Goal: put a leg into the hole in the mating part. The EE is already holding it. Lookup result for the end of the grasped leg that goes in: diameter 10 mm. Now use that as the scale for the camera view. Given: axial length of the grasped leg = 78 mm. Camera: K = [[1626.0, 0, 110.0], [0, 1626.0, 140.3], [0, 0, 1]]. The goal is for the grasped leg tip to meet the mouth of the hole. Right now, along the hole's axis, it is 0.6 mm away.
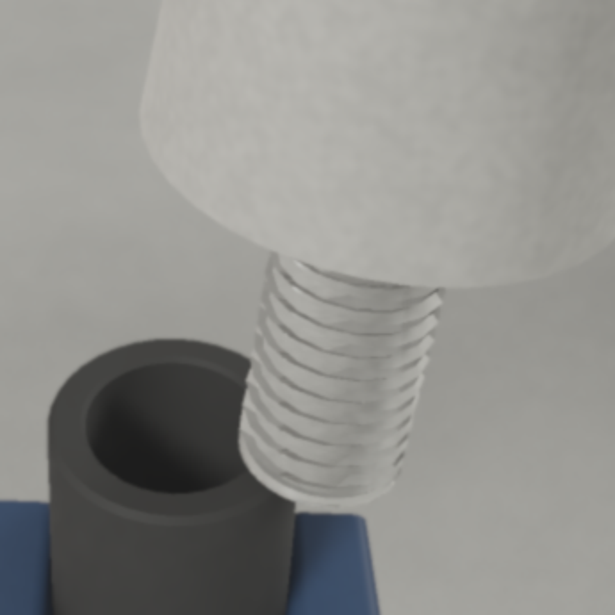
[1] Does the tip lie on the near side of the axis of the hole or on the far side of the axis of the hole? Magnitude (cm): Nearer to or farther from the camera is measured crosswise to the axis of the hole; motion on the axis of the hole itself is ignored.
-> Near side, 0.22 cm

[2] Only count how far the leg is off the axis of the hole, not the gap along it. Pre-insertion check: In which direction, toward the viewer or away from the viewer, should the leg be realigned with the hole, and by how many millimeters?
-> Away from the viewer, 2.2 mm

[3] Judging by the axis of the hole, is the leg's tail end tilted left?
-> No

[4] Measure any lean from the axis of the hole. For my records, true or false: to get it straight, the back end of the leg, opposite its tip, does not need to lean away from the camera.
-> True

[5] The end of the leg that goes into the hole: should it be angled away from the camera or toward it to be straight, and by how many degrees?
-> Away from the camera, 4.3°
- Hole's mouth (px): x=174, y=421
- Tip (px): x=318, y=453
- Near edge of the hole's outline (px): x=166, y=489
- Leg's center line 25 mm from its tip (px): x=393, y=93
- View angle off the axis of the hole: 44.0 deg
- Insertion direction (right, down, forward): [0.00, 0.81, 0.59]
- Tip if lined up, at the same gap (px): x=174, y=414
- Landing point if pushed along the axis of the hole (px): x=317, y=460
